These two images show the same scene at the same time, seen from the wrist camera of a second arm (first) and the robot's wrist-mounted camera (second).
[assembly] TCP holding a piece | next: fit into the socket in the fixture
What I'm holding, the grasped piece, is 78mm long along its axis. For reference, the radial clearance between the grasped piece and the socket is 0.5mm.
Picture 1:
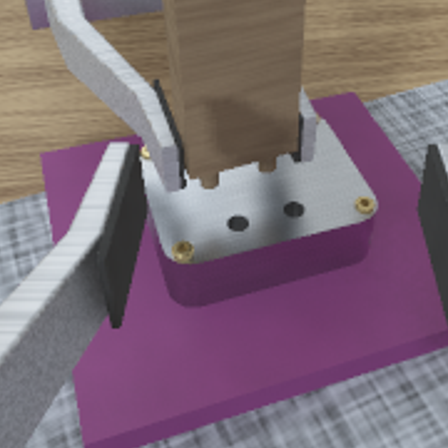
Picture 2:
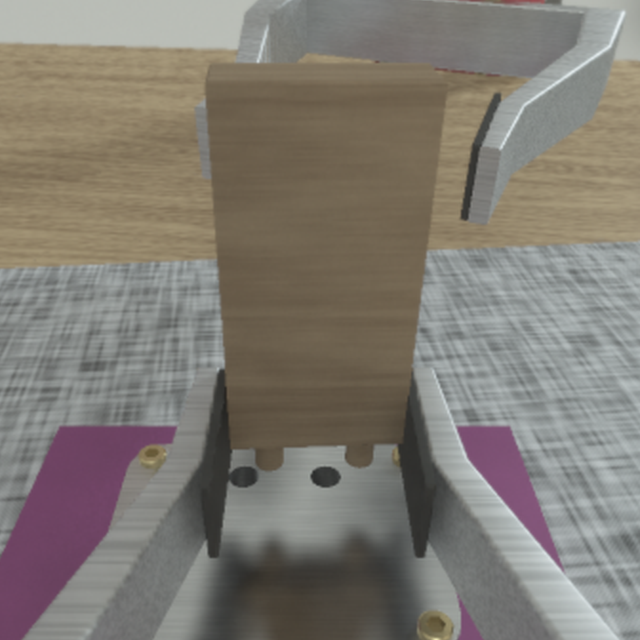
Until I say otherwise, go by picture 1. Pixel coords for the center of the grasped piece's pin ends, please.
(238, 176)

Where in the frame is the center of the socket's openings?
(266, 216)

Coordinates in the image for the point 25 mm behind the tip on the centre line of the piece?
(237, 113)

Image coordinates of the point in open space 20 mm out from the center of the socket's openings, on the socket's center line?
(268, 171)

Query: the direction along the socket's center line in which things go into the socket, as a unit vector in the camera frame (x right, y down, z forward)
[-0.03, 0.75, 0.66]

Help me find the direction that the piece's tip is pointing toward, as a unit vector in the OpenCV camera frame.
[-0.02, 0.75, 0.66]

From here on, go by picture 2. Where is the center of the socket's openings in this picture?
(284, 476)

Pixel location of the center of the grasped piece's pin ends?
(314, 461)

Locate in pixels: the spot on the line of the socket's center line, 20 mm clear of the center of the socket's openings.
(283, 409)

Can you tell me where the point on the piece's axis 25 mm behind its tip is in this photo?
(316, 366)

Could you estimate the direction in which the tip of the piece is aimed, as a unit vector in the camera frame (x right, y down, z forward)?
[-0.01, 0.81, 0.59]

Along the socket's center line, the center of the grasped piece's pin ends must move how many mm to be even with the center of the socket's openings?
12.4 mm

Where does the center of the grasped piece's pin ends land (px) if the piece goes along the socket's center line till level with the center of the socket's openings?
(313, 502)

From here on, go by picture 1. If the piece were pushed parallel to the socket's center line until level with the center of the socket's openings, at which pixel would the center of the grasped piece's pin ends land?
(238, 203)

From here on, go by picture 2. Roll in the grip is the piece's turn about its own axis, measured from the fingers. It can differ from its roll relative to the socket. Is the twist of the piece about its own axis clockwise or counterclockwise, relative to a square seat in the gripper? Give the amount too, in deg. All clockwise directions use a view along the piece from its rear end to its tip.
3.5 deg counterclockwise

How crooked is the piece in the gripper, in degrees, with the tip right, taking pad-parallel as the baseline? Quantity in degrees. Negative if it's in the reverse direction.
-0.6

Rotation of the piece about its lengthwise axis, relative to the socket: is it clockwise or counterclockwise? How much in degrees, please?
3.5 deg counterclockwise

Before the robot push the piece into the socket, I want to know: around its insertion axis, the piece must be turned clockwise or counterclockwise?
Clockwise

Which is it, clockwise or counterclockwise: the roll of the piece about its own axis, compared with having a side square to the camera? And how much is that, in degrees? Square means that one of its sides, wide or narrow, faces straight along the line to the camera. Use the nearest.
5.0 deg counterclockwise

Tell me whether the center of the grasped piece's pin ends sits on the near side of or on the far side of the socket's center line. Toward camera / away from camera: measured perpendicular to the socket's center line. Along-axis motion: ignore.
near side

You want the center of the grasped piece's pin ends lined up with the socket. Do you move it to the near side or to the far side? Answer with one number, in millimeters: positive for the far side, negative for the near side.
8.3

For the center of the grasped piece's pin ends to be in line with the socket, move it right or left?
left

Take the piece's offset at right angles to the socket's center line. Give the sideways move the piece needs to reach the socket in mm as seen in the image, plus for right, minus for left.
-6.6 mm
